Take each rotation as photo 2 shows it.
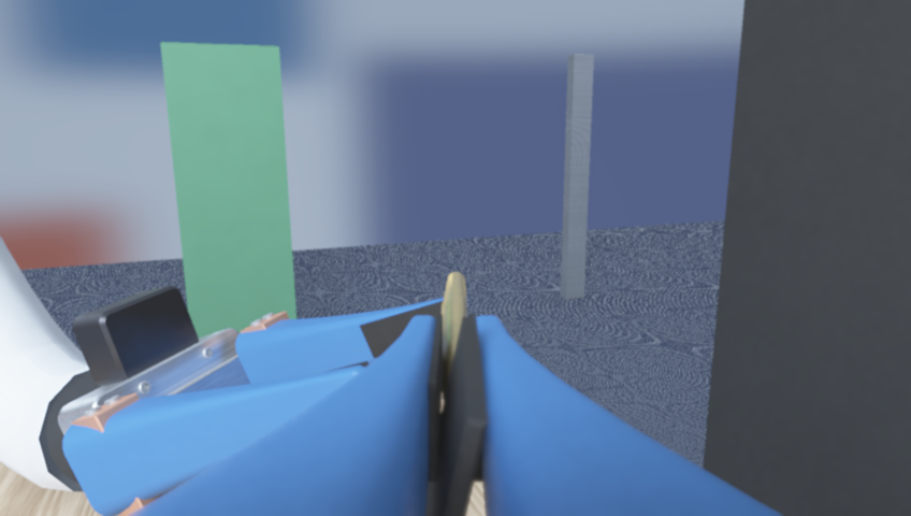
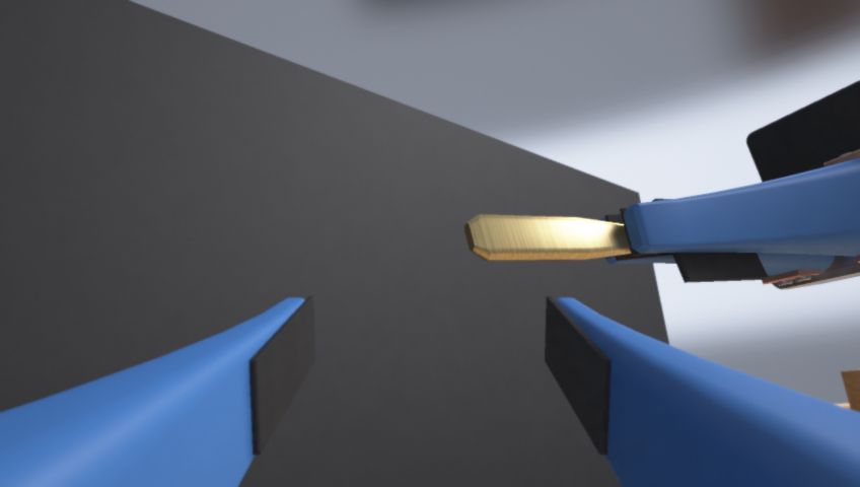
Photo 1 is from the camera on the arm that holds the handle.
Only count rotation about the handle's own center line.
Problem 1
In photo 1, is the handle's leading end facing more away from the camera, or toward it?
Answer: away

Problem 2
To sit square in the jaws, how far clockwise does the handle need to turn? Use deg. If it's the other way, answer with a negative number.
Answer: 12

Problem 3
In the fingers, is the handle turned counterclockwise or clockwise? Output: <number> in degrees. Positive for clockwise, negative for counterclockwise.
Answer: -12
